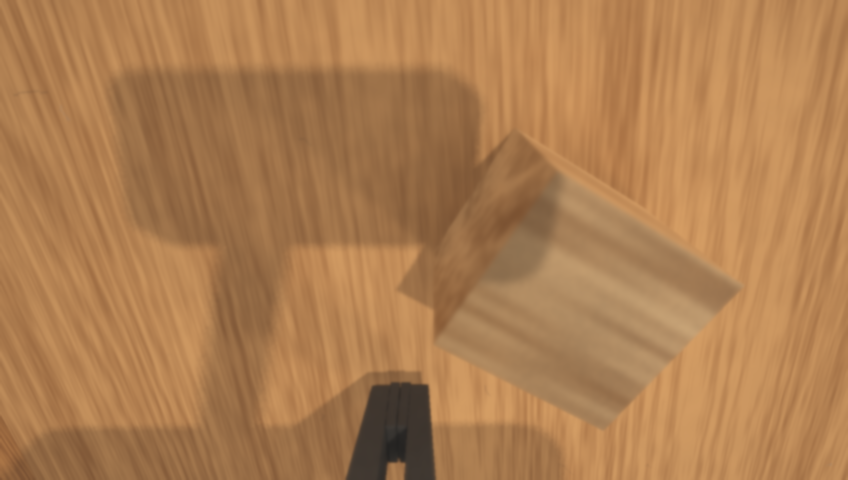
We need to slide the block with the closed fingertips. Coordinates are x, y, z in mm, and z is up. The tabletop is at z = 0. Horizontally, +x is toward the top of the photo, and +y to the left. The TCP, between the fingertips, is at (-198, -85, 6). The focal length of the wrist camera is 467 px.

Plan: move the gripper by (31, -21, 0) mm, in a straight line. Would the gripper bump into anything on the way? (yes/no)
yes
